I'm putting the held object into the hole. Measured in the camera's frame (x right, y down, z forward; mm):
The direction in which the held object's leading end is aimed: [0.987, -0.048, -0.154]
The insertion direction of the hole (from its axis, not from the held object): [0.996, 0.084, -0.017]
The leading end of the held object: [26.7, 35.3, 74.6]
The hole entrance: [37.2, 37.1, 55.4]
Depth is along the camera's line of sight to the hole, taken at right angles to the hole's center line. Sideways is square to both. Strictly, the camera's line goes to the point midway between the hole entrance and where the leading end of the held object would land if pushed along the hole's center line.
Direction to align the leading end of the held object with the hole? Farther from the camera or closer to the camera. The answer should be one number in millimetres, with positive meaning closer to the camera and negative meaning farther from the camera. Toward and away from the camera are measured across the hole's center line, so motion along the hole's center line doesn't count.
16.5
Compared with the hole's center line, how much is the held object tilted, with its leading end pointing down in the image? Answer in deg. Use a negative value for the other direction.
-3
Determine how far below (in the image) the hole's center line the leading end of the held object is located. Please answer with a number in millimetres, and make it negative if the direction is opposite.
-9.4
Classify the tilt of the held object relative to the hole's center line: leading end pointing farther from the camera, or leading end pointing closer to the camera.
Closer
